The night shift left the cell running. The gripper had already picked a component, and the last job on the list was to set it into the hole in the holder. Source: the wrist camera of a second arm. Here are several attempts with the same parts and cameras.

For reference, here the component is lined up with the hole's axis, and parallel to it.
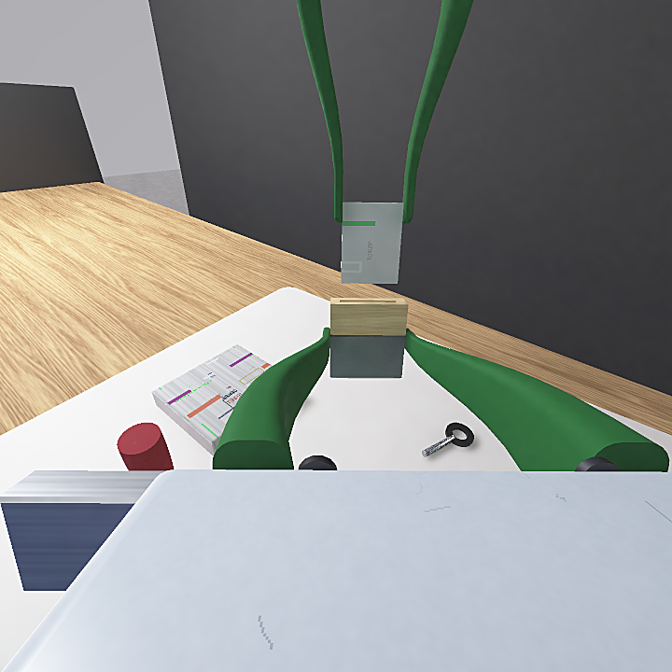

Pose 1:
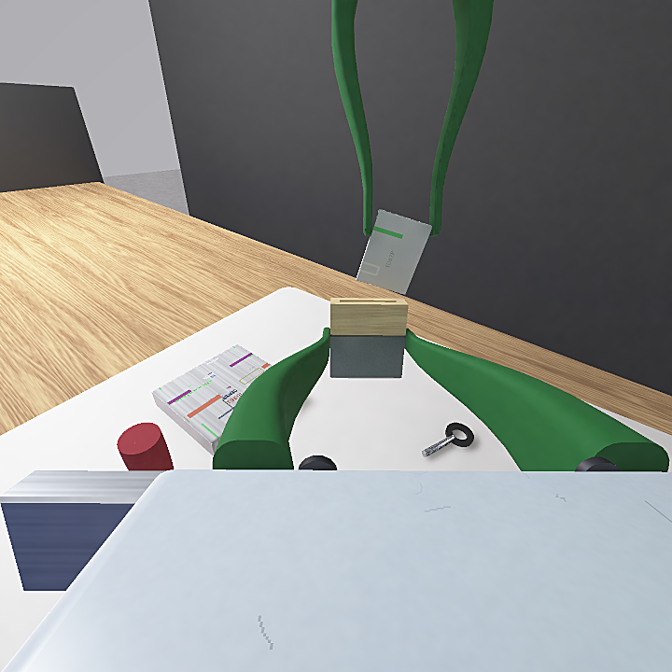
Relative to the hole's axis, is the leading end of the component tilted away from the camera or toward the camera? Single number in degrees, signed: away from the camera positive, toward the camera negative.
3

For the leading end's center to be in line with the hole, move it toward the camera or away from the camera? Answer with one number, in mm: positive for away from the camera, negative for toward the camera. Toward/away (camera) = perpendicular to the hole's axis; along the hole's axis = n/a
-12.6

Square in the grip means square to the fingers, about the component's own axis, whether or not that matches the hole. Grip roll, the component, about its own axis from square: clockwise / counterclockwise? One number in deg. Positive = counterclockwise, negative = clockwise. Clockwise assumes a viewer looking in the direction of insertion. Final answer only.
-1

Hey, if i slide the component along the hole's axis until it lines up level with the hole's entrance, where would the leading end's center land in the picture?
(380, 294)

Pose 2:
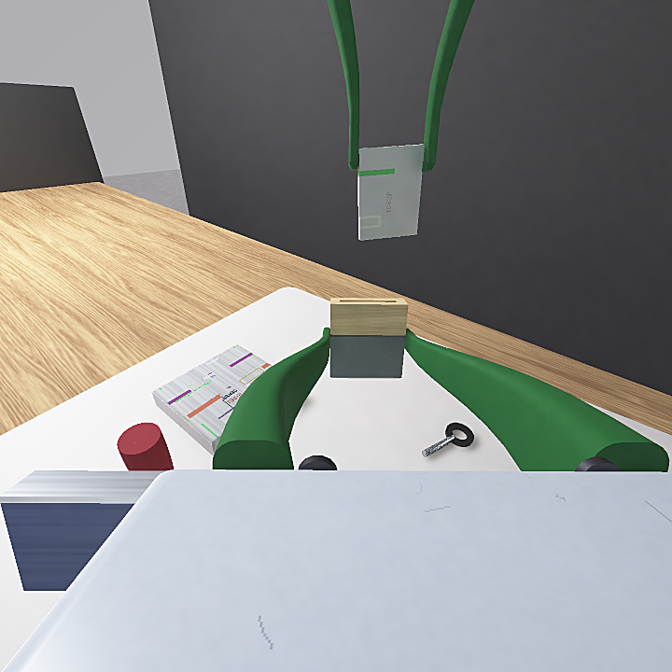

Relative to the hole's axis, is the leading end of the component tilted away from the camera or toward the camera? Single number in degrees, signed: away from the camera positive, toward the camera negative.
13

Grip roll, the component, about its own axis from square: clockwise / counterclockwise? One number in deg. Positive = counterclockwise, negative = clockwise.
10

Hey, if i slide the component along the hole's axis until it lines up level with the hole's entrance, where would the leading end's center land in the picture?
(383, 301)

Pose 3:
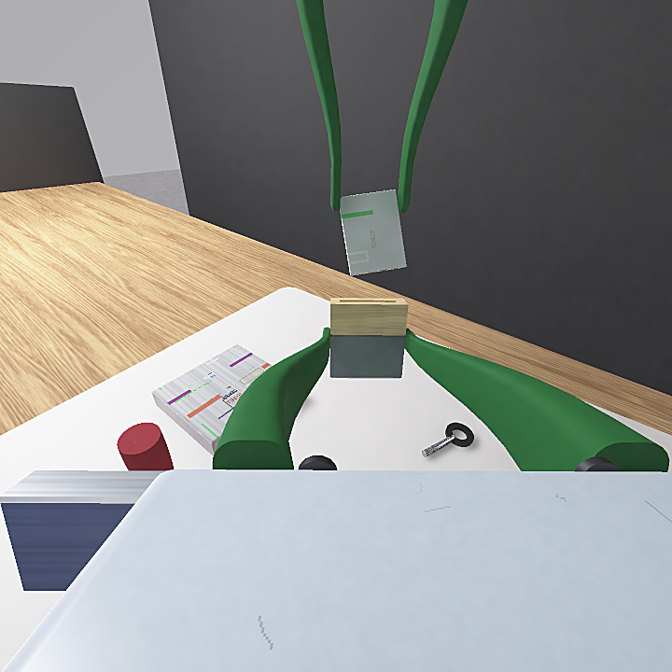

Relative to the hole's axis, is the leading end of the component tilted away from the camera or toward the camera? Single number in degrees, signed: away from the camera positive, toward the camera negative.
-14

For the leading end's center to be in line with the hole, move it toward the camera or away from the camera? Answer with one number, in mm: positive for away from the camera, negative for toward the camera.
-0.7

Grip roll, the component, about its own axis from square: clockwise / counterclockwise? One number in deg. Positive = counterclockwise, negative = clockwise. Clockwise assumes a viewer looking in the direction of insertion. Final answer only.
-1

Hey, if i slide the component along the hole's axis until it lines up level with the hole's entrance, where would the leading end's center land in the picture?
(376, 301)

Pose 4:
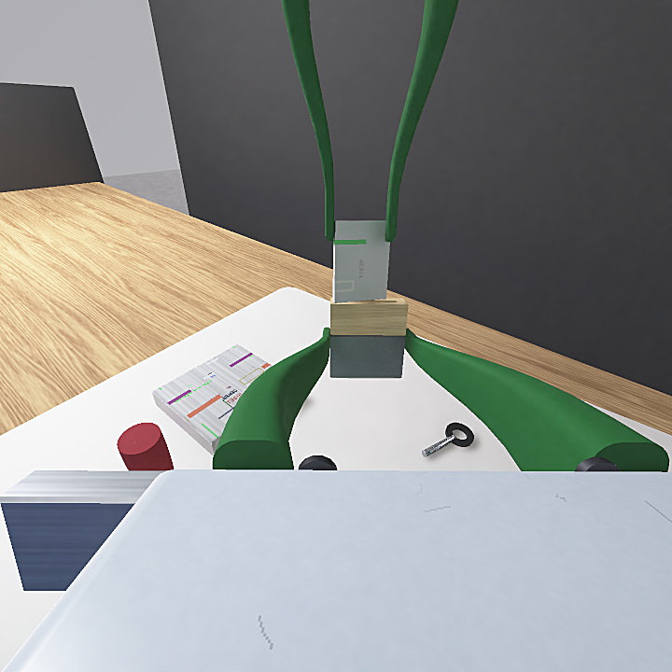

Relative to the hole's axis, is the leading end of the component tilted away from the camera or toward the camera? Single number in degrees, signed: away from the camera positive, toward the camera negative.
0

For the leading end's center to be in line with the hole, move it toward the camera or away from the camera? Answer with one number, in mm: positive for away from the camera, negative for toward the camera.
3.8

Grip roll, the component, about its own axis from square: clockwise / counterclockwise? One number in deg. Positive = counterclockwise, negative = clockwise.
20

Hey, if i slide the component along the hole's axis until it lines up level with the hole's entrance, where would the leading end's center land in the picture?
(360, 303)

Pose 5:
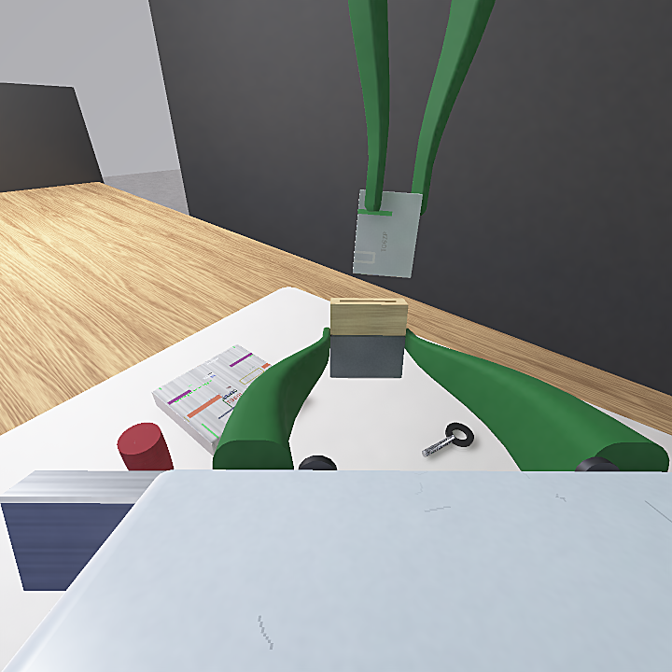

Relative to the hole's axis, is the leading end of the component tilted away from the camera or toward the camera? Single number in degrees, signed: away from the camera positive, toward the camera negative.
-2

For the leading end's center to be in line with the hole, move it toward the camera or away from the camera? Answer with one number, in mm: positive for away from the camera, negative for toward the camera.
2.2

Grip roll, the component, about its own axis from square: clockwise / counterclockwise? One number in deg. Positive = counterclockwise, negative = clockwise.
-27

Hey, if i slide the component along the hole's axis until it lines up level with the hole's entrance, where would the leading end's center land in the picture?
(379, 302)

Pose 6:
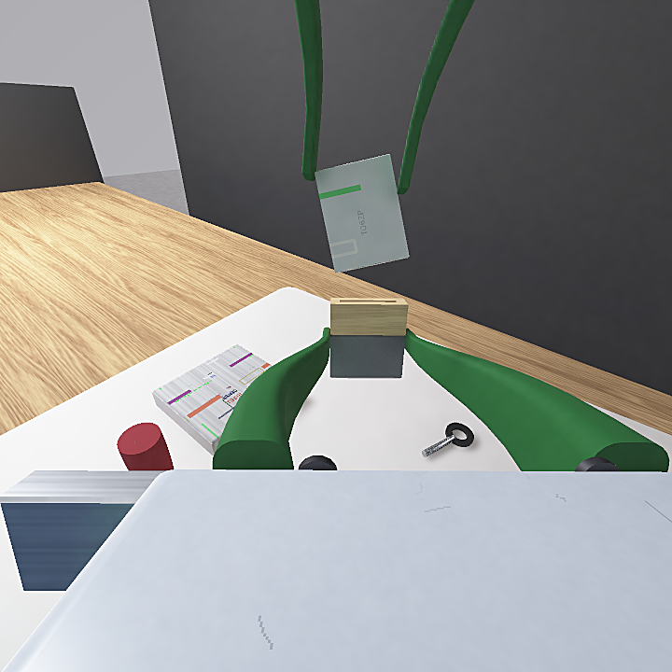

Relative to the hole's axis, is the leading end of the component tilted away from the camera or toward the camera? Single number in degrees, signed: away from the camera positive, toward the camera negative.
-15

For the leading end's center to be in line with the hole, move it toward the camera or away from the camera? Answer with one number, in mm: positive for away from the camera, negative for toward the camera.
33.1

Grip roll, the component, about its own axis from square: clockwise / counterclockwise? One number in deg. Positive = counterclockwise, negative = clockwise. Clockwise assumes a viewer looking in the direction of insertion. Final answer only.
2

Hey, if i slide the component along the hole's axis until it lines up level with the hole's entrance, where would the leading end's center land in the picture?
(368, 325)

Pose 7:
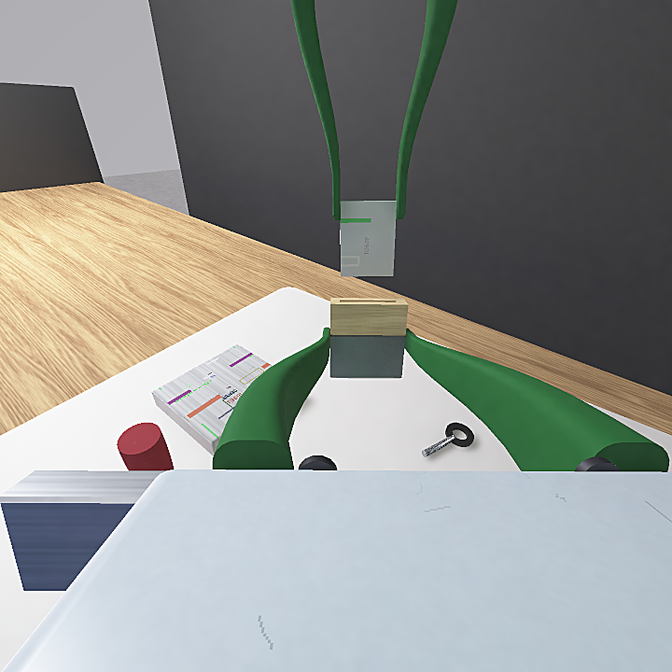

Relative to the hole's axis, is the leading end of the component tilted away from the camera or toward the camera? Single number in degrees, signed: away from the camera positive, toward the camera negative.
-1

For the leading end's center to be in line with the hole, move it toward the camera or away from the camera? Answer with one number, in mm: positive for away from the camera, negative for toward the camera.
-11.6

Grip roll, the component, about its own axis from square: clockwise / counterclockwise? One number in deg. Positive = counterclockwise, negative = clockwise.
0

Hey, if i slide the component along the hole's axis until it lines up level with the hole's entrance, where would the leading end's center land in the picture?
(365, 294)
